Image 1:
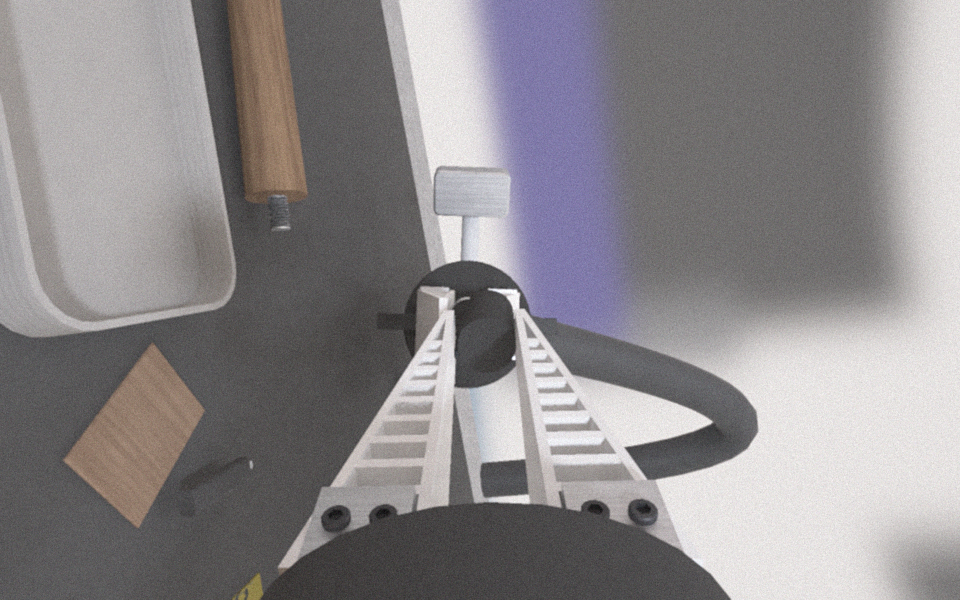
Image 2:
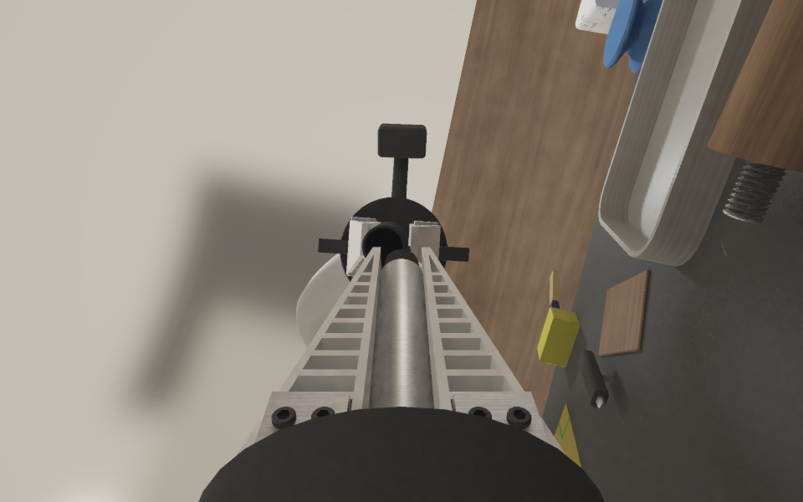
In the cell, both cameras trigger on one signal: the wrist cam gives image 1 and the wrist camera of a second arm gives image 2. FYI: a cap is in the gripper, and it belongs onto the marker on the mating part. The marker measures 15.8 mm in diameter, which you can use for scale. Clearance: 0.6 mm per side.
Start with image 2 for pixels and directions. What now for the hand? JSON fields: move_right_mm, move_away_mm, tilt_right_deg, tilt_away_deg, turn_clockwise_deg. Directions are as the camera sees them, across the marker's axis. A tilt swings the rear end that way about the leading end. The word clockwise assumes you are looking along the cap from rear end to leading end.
{"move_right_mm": 8.0, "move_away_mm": 0.5, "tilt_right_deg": -3, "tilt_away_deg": -20, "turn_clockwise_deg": 0}

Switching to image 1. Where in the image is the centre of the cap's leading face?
[488, 313]

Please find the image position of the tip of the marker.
[468, 315]

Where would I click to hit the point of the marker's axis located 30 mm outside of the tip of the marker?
[468, 312]

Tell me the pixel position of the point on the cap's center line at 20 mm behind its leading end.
[487, 331]

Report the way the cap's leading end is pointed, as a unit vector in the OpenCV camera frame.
[0.03, -0.29, 0.96]

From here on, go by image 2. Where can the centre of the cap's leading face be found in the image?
[383, 247]

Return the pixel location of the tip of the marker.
[401, 256]

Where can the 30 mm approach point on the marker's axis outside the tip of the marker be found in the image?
[401, 227]

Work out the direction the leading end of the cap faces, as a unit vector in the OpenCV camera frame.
[-0.04, 0.11, -0.99]

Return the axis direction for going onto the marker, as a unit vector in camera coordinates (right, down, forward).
[0.00, 0.45, -0.89]

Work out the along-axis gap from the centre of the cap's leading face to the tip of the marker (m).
0.0074

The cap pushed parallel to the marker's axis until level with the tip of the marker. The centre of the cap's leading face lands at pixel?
[382, 254]

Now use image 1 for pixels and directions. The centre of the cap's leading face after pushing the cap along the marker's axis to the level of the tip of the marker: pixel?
[488, 314]
